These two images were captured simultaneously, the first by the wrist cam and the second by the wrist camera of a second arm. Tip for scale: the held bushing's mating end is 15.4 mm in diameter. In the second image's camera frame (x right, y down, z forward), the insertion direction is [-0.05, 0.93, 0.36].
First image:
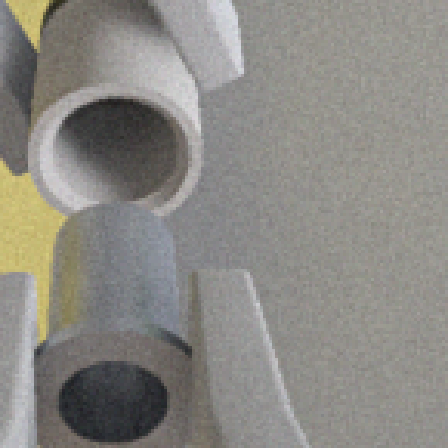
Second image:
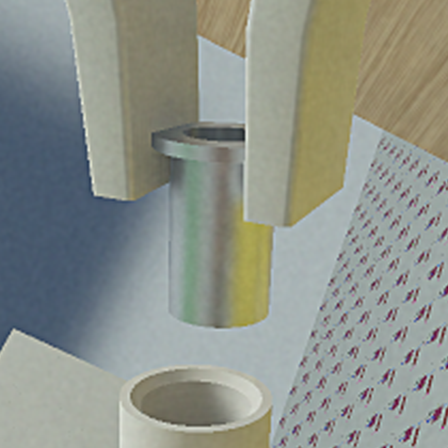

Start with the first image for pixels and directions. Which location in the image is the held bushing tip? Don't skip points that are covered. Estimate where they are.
(113, 251)
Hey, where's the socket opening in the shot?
(115, 158)
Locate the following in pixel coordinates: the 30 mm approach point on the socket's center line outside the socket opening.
(114, 307)
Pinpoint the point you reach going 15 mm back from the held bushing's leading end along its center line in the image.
(113, 331)
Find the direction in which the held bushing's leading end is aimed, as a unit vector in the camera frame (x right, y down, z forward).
[-0.04, -0.49, 0.87]
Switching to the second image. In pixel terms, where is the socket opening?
(196, 395)
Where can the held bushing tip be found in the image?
(218, 309)
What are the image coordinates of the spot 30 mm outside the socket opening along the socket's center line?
(202, 202)
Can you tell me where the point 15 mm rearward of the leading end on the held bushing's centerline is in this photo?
(222, 213)
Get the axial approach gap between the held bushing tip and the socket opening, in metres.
0.012
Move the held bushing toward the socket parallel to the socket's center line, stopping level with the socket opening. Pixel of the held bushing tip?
(215, 381)
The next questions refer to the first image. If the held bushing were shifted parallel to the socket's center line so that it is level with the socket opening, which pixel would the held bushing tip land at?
(114, 195)
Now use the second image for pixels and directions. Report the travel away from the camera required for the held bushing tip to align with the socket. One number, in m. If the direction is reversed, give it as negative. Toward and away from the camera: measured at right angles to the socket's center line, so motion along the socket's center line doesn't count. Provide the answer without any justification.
-0.005
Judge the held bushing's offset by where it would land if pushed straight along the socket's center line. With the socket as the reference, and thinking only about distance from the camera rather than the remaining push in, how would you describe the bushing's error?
Further from the camera than the target
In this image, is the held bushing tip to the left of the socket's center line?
No
